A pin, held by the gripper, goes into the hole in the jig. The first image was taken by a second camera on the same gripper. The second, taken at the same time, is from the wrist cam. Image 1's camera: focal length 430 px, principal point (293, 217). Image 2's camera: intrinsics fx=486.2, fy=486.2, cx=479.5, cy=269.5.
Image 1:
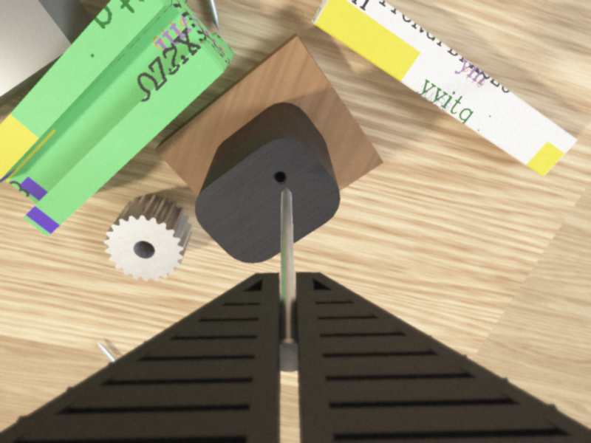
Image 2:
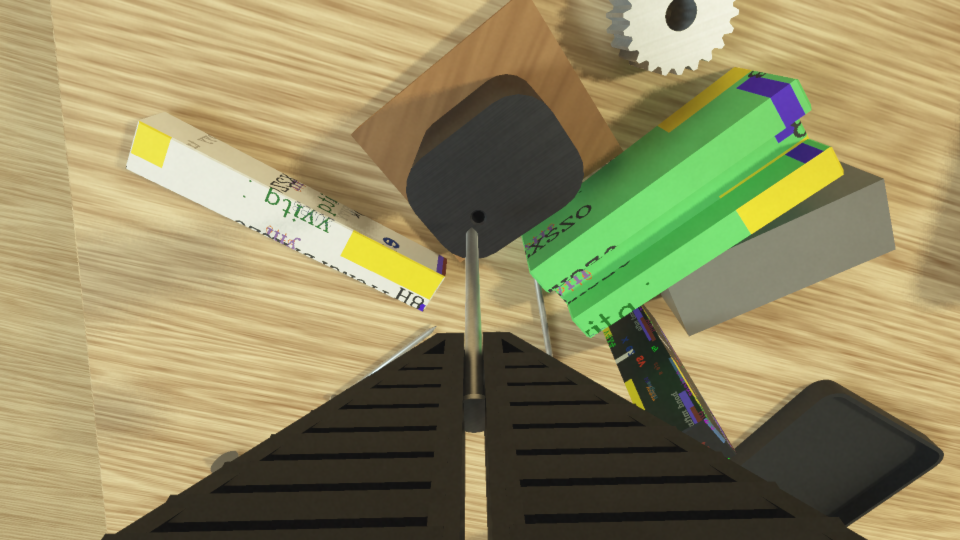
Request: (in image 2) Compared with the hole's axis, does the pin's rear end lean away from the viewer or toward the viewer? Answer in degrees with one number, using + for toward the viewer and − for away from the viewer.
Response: 0

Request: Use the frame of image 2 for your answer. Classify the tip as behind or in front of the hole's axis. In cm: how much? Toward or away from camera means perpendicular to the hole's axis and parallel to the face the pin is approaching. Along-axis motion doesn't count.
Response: 0.01 cm in front

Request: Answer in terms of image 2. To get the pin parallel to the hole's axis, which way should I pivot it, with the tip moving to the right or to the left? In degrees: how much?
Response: 0°

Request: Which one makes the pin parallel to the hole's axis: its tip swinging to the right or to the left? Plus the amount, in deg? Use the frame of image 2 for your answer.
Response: 0°

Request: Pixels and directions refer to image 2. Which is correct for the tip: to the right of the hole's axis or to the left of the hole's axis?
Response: left

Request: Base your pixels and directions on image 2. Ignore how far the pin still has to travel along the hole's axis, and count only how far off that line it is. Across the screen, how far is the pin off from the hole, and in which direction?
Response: 2.1 mm to the left

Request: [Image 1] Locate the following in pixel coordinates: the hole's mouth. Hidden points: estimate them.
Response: (280, 177)

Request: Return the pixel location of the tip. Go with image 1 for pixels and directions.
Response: (286, 188)

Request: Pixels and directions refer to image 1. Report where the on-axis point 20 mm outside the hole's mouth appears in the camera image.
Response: (279, 203)

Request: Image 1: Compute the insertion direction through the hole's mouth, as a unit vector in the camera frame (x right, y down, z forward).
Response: [-0.02, -0.48, 0.88]

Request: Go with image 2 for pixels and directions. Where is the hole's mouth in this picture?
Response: (478, 217)

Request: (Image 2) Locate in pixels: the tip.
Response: (471, 228)

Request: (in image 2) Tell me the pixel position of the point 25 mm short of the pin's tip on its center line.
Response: (472, 267)

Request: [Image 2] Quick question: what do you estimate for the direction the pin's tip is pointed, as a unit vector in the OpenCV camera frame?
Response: [-0.02, -0.47, 0.88]

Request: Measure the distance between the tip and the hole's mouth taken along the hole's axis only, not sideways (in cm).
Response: 0.84

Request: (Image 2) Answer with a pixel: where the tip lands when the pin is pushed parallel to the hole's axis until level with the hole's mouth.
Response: (471, 217)

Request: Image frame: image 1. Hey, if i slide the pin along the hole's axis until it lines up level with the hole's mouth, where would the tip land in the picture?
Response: (286, 178)

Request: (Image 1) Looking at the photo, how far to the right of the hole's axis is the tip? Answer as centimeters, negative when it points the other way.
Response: 0.21

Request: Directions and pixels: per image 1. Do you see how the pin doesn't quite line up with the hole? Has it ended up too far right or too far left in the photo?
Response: It's ended up too far right.
